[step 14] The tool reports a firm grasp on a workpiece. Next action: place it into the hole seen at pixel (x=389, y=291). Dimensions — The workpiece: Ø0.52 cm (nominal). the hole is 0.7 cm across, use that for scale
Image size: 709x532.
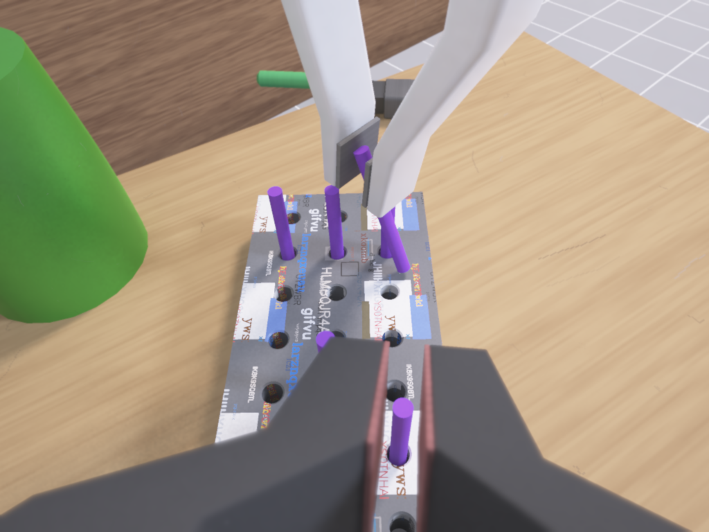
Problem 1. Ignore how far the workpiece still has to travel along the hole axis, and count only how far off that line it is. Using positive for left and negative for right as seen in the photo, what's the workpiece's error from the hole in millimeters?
-4.9 mm
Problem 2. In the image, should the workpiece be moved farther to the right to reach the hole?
No
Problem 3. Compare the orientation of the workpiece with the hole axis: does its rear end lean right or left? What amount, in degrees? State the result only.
Left, 18 deg
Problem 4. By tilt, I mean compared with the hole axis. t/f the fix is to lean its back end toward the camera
true
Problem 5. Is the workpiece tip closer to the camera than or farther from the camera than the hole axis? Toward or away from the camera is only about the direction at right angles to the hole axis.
Farther
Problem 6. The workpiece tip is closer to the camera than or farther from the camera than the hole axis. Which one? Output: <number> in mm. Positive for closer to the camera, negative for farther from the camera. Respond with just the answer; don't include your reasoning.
-9.3
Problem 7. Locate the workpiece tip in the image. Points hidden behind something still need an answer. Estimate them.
(403, 268)
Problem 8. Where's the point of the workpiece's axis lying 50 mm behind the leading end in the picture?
(362, 155)
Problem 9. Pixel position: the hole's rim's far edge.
(389, 284)
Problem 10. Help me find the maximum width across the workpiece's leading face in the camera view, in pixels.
14 px
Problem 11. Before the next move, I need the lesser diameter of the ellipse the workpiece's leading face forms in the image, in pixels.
9 px
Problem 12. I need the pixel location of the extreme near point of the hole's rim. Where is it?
(388, 299)
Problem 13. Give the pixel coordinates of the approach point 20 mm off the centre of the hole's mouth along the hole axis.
(390, 257)
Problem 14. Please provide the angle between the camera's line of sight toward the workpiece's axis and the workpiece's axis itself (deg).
50 deg
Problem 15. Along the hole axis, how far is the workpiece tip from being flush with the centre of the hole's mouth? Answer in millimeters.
2.7 mm
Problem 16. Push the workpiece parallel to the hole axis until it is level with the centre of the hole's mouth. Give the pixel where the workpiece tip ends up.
(403, 272)
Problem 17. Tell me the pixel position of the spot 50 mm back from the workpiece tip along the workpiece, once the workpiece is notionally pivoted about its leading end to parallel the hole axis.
(411, 165)
